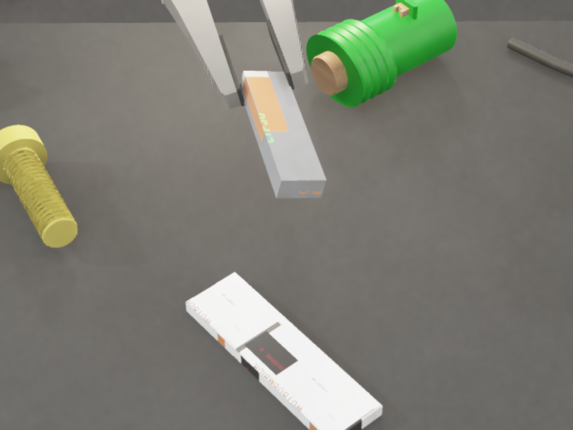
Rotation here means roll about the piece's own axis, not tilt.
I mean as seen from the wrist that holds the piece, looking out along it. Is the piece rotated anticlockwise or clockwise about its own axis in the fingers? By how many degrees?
anticlockwise, 25 deg

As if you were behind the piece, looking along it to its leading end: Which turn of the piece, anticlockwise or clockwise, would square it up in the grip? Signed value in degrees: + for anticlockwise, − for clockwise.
-25

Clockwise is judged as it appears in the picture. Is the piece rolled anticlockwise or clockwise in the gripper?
clockwise

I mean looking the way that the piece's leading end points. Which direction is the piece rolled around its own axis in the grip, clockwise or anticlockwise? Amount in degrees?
anticlockwise, 25 deg

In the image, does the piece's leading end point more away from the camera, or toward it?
toward
